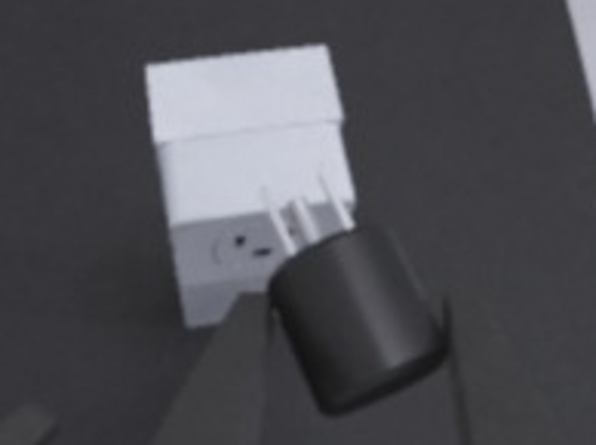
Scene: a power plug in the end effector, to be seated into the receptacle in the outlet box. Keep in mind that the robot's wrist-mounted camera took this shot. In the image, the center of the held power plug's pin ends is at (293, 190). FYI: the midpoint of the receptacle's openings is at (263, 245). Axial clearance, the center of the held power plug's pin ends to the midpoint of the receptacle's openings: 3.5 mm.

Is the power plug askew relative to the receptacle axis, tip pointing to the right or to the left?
left

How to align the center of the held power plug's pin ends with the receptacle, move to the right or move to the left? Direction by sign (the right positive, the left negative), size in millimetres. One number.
-10

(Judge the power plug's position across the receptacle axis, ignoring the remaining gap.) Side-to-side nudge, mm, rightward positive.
-10 mm

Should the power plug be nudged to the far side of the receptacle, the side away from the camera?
Yes

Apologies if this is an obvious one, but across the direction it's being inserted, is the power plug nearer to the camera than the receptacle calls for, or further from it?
nearer

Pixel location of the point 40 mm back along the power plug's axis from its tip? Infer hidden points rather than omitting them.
(371, 356)

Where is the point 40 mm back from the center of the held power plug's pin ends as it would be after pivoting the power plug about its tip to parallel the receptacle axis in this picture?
(330, 368)

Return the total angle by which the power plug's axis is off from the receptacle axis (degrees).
13°
